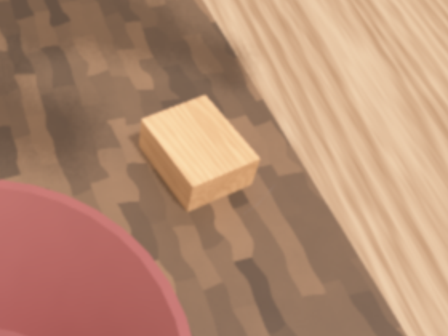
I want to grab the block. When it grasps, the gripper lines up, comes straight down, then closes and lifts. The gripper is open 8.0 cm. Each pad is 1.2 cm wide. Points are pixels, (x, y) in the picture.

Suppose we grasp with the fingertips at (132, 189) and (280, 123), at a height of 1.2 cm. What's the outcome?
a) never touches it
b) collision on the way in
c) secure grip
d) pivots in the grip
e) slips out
c
